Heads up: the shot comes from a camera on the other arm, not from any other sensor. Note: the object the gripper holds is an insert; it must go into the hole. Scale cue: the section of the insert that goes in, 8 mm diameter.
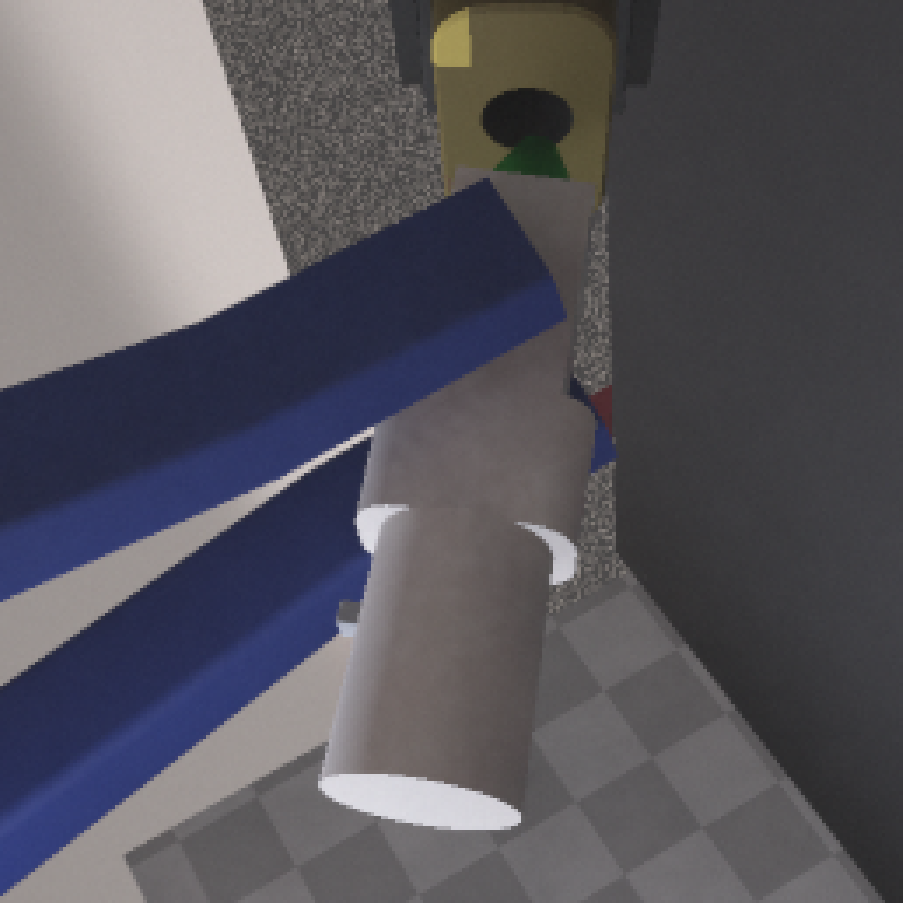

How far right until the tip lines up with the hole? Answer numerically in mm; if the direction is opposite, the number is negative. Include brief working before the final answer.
Tip at (538, 149), hole at (527, 120)
Gap along the axis ≈ 0.4 mm
Pushed straight in, it lands at (538, 145)
Its miss has a component of 11.0 px right
Scale that way ≈ 10.66 px/mm
Offset = 11.0 / 10.66 = 1.0 mm
=> -1.0
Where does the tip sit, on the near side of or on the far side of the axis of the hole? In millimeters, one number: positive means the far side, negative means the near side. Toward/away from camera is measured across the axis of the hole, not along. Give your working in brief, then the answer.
Tip at (538, 149), hole at (527, 120)
Gap along the axis ≈ 0.4 mm
Pushed straight in, it lands at (538, 145)
Its miss has a component of 25.2 px to the far side
Scale that way ≈ 7.24 px/mm
Offset = 25.2 / 7.24 = 3.5 mm
=> 3.5
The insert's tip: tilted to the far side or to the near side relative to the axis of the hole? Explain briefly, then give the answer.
If it were straight, the insert would be seen about 52° from end-on
It's seen about 50° from end-on
Its tail end leans 52 - 50 = 2° to the near side, so its tip points to the far side
=> far side
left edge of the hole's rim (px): (481, 120)
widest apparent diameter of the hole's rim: 92 px
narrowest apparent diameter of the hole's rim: 63 px
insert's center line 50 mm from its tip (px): (450, 636)
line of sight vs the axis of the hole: 51°
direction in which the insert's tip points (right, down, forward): [0.15, -0.94, 0.30]
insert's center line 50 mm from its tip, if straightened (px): (540, 651)
